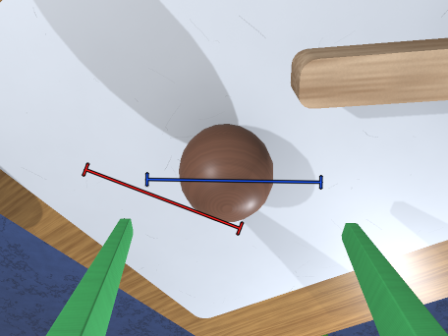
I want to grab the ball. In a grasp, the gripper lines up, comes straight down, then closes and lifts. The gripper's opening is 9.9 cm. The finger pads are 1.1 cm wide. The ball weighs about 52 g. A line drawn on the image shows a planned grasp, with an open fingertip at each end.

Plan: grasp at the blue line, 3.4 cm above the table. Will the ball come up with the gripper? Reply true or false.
true
